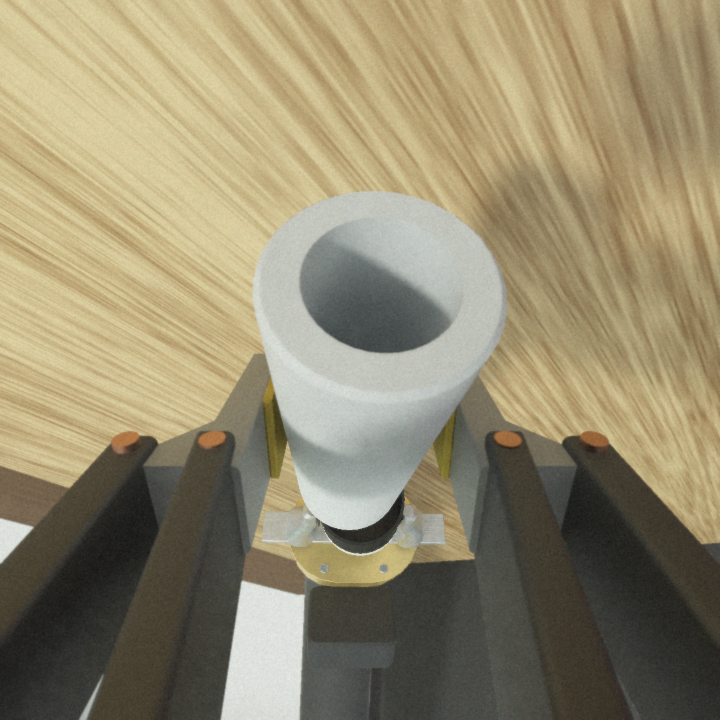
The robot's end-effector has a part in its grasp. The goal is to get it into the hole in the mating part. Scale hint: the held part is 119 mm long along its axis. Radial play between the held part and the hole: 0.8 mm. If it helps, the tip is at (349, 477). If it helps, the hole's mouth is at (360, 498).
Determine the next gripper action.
Swing the part's tail end 3° left and 2° toward the top of the picture, pivoting on its tip. Shift the part 0.0040 m right and 0.0042 m toward the top of the picture. Then slide it straight in.
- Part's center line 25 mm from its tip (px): (352, 458)
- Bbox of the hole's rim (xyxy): [319, 458, 401, 541]
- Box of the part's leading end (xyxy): [299, 429, 399, 529]
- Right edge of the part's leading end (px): (399, 477)

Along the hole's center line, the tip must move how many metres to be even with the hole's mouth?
Hard to tell when looking along the axis: roughly 0.0310 to 0.0550 m. A look from the side would help.
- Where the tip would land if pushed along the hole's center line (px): (351, 508)
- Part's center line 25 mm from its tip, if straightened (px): (348, 455)
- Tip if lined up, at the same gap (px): (360, 465)
